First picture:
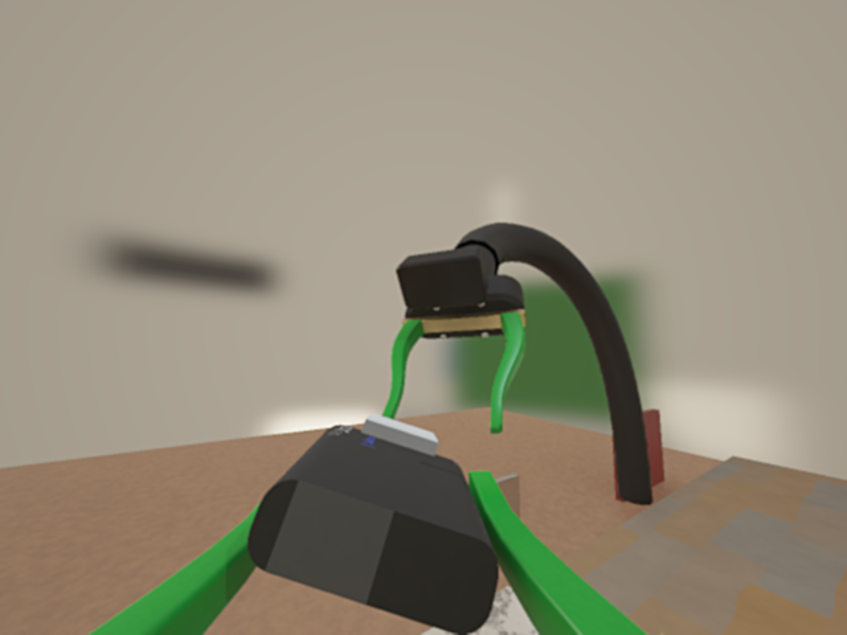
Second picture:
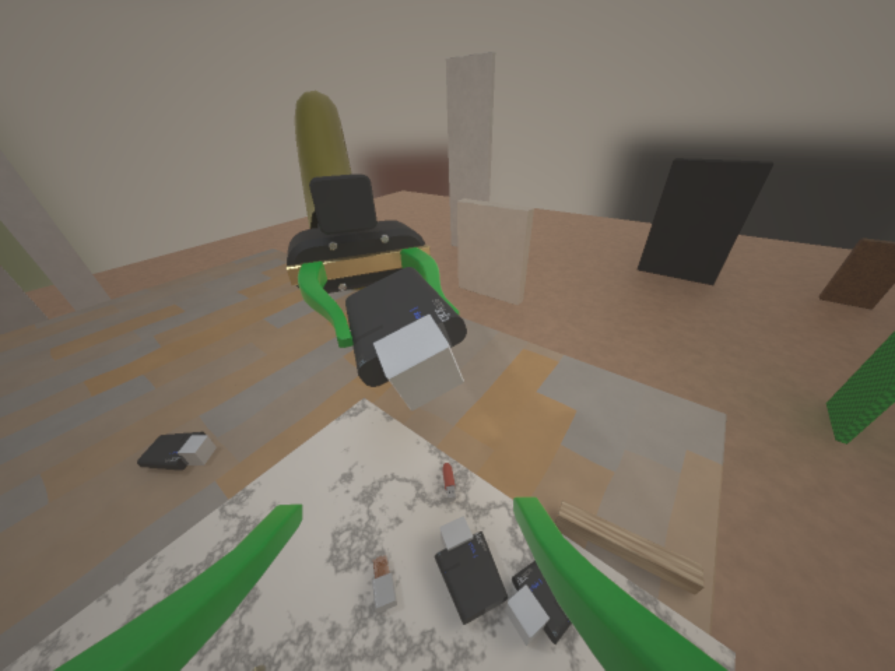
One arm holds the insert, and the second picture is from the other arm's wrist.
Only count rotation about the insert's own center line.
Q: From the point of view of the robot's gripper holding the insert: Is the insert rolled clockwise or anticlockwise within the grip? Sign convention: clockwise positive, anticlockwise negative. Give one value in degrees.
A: 18.5
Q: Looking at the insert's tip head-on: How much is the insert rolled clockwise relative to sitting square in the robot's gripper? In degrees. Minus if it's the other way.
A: -18.5
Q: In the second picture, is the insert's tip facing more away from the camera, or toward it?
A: toward
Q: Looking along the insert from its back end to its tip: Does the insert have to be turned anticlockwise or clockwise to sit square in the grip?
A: anticlockwise
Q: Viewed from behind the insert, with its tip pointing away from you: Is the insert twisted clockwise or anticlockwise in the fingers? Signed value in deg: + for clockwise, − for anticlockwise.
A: 18.5
